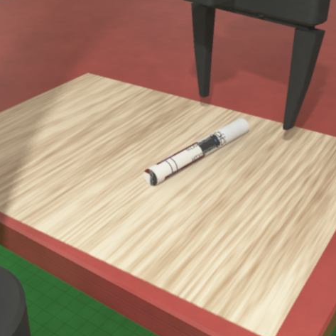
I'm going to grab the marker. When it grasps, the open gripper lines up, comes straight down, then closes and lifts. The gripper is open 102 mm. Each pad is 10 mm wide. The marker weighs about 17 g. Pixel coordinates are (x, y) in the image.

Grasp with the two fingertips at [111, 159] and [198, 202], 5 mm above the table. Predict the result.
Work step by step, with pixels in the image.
Way in: clear.
The fingers overlap it by 11 mm from their tips.
Width at the pads: 15 mm
Once gripped, the pads press on it head-on.
Weight: about 17 g
Center of mass: [200, 148], 68 mm horizontally from the middle of where it's gripped
The pads can hold that.
Answer: It's held firmly, and lifts cleanly.
